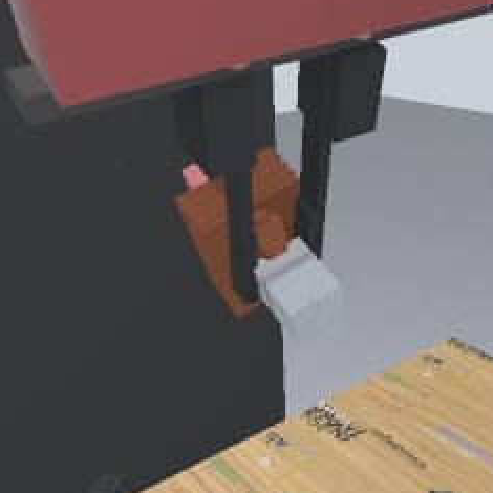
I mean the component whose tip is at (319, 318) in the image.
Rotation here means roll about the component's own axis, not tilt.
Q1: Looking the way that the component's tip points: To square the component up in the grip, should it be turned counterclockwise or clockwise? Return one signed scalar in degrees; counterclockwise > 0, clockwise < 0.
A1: 14
